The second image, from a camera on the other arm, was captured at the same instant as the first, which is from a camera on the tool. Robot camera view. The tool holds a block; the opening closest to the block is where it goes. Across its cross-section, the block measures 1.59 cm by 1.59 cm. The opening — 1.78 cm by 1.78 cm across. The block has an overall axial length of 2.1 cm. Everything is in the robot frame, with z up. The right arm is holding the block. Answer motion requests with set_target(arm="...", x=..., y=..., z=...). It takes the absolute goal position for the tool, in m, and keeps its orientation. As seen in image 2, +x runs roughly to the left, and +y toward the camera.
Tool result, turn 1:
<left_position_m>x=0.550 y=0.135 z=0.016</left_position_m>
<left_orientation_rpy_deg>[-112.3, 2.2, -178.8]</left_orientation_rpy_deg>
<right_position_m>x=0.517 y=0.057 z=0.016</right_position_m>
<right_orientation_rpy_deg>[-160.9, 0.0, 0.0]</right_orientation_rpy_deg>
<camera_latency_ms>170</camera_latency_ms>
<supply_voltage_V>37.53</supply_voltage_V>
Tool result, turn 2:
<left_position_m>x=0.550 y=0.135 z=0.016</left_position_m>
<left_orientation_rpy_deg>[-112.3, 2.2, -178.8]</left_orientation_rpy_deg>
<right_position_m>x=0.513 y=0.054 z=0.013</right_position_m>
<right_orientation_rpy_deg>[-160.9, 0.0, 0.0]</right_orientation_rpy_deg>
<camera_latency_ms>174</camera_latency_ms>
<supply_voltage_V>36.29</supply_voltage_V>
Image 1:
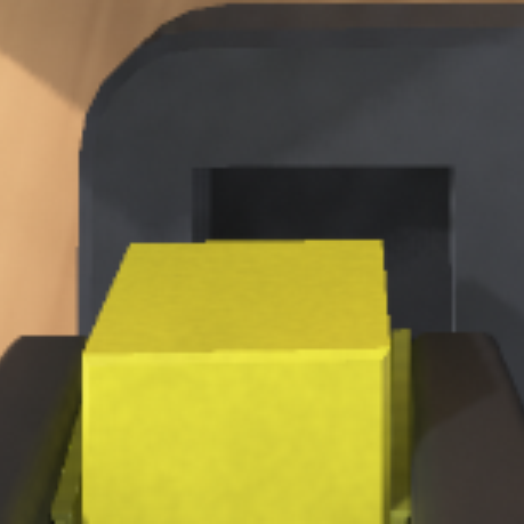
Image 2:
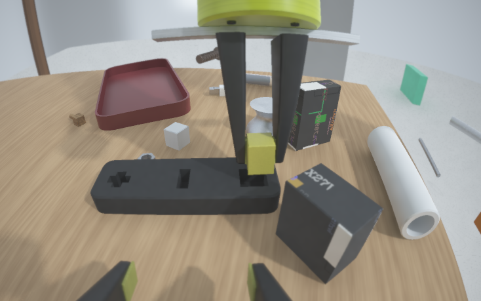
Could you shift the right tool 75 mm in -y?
set_target(arm="right", x=0.513, y=-0.021, z=0.013)

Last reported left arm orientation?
[-112.3, 2.2, -178.8]

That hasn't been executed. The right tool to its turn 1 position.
set_target(arm="right", x=0.517, y=0.057, z=0.016)
